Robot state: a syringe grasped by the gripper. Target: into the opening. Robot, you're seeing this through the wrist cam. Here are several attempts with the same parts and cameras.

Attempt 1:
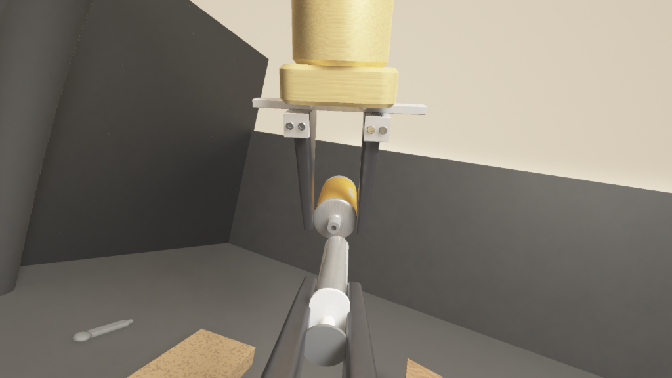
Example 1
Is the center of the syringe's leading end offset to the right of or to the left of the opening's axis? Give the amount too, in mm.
4.2 mm right

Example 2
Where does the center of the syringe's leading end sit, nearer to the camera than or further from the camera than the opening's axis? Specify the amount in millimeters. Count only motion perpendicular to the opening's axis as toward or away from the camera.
0.8 mm nearer
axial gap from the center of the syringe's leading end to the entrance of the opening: 16.8 mm

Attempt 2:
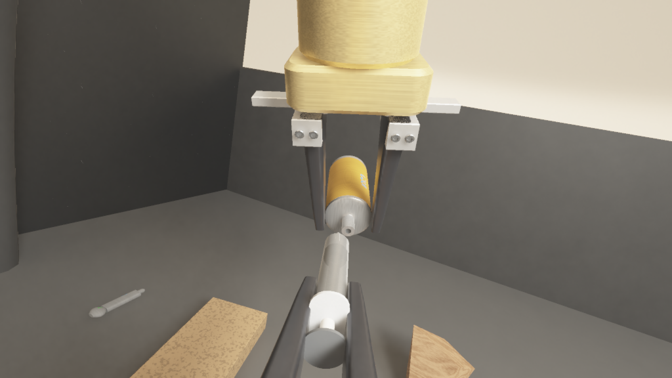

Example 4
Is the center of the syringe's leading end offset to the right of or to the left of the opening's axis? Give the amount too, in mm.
7.4 mm left

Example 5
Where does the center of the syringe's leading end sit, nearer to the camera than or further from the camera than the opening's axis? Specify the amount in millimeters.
0.9 mm further
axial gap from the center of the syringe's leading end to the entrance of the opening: 2.5 mm

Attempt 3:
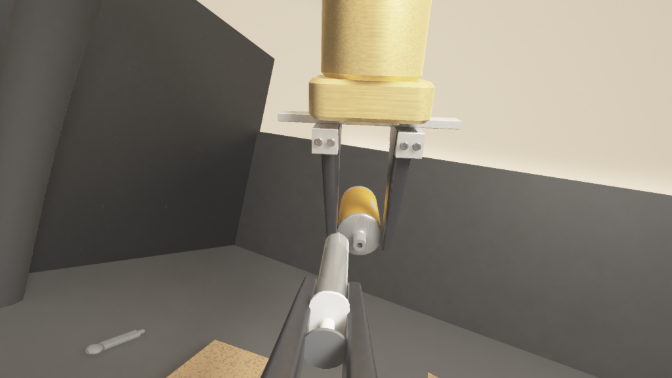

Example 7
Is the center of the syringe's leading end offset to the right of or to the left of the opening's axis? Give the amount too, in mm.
16.5 mm left

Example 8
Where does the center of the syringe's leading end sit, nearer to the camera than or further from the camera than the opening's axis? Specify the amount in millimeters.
11.5 mm nearer
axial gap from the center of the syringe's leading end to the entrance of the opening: 5.7 mm

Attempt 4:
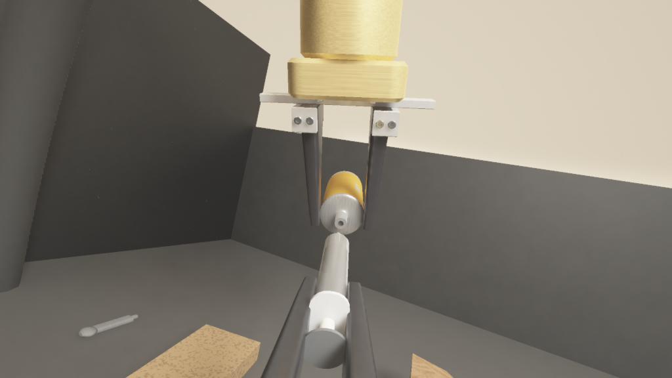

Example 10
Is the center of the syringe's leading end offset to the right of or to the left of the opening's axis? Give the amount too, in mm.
1.1 mm left

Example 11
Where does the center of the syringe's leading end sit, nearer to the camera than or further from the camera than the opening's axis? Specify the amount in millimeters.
0.6 mm further
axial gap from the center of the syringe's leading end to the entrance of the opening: 17.5 mm

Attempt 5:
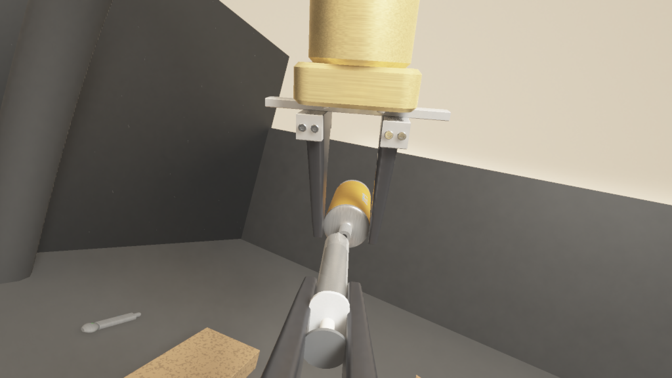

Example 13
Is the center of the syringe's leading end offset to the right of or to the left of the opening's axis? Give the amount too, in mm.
4.8 mm left

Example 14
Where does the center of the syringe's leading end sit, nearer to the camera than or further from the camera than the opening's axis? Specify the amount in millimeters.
2.8 mm nearer
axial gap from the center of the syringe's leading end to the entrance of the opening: 3.6 mm

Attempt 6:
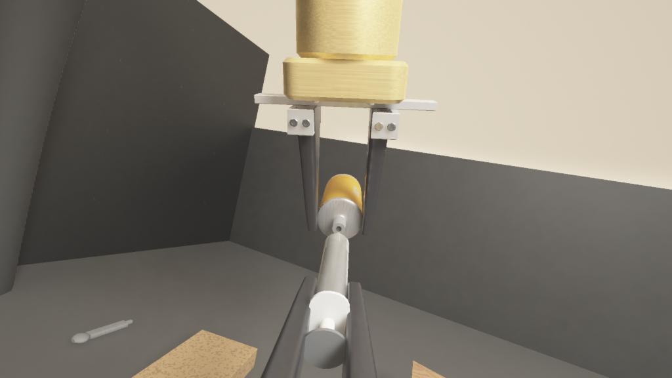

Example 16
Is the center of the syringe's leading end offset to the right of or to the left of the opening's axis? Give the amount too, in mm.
0.0 mm

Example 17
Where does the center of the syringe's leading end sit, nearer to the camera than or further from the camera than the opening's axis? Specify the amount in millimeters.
0.0 mm
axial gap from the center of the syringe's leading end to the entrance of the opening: 8.7 mm

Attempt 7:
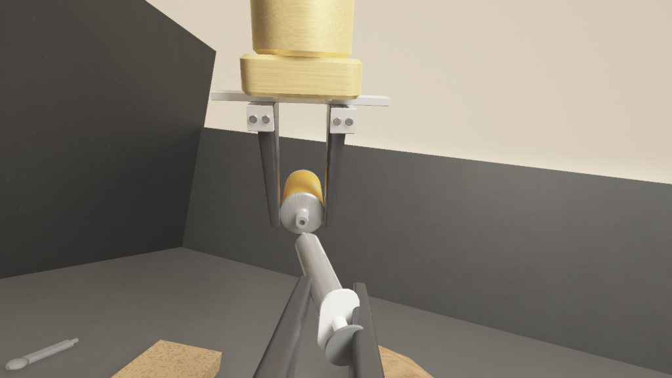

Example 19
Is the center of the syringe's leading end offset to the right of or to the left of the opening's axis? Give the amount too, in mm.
1.0 mm right

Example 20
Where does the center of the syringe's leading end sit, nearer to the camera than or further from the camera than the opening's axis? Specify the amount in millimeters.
1.1 mm further
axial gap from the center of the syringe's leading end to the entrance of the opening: 17.7 mm

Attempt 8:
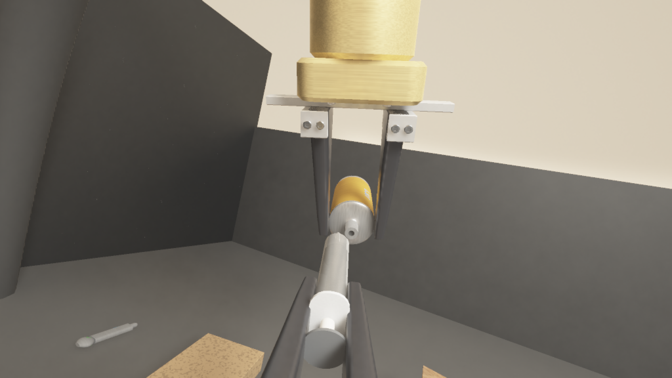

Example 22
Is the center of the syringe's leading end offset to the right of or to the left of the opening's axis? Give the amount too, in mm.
9.8 mm left

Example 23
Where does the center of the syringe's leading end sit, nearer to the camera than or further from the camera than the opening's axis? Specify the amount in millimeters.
0.1 mm nearer
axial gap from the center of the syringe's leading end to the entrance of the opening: 2.9 mm
